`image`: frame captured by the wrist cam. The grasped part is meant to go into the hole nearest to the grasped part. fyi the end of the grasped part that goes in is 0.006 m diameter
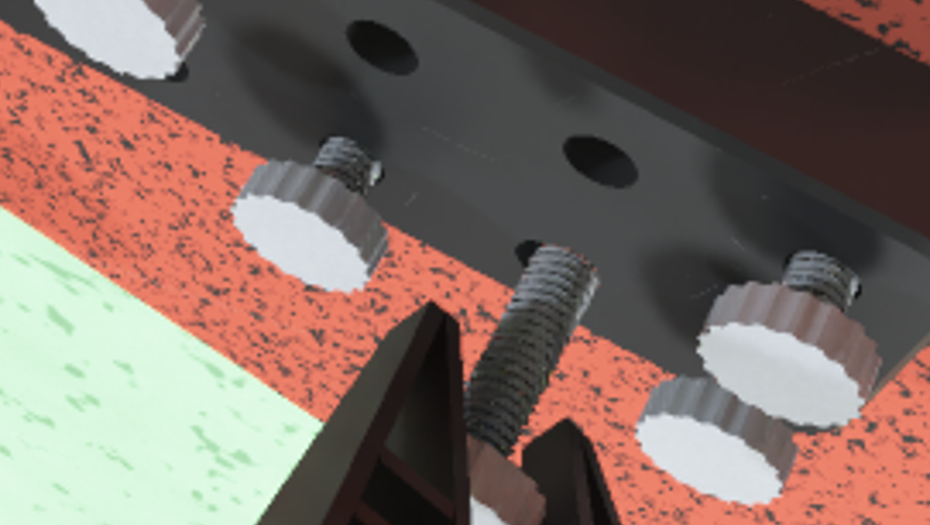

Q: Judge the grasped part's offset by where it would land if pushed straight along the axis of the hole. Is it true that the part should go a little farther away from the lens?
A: No
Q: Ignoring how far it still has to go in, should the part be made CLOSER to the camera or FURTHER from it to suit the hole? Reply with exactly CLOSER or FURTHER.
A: CLOSER
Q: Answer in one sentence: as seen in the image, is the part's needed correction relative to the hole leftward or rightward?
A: Its needed correction is leftward.
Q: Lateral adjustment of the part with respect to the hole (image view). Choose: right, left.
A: Left
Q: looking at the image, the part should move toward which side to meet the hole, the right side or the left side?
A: the left side
